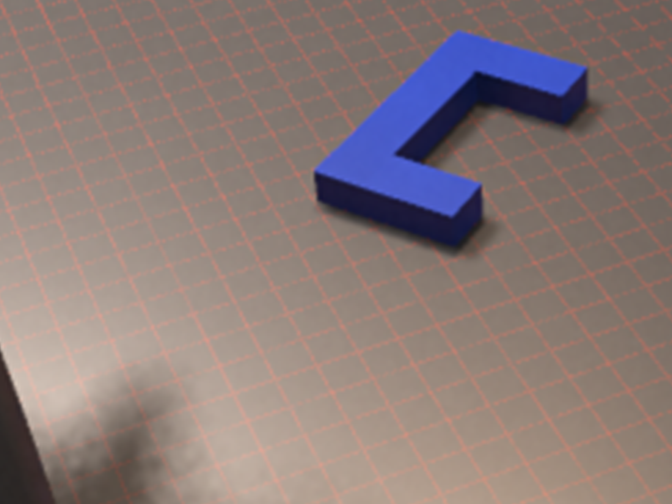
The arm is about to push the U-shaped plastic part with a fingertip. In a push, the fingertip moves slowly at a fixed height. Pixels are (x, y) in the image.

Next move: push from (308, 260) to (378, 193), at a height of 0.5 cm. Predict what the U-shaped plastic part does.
It slides along with almost no turn.
